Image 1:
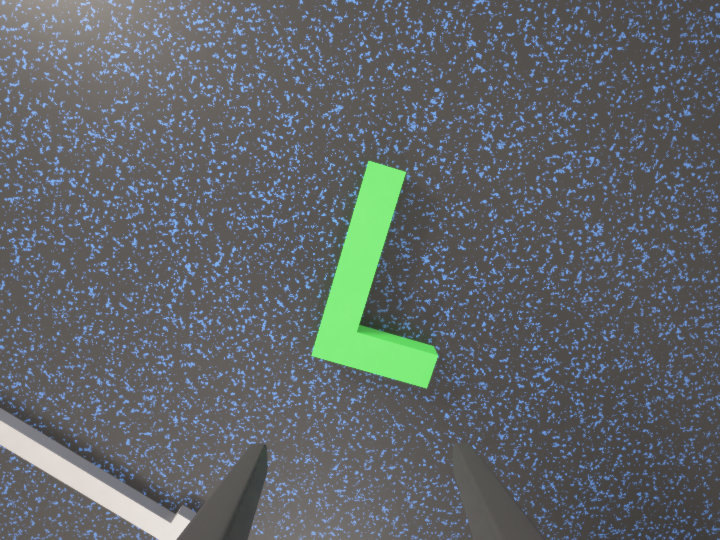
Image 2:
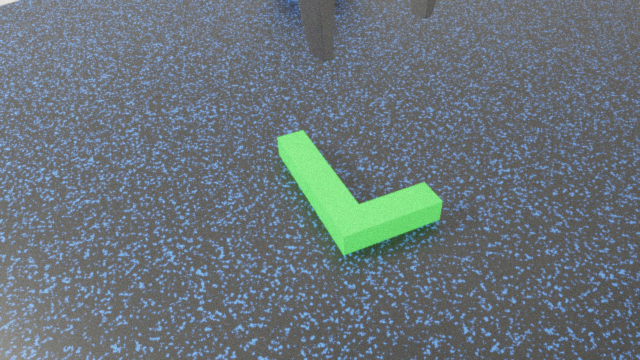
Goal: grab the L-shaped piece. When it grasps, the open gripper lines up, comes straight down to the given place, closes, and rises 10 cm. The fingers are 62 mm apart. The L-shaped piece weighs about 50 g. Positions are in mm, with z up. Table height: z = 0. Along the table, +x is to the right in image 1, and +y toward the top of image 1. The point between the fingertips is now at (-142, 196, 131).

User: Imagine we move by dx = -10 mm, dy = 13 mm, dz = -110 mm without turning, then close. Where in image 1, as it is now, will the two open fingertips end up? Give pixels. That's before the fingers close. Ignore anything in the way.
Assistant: (285, 324) and (396, 323)

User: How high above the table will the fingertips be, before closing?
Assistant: 21 mm

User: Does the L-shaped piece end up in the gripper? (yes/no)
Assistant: no

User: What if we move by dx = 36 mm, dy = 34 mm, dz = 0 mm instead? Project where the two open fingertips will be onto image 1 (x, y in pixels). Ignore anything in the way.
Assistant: (375, 361) and (567, 360)

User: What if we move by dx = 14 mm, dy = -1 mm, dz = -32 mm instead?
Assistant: (316, 414) and (471, 414)

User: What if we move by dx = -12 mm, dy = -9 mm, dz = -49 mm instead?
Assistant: (262, 412) and (403, 411)

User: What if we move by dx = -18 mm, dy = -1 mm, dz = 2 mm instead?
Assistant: (212, 463) and (400, 462)
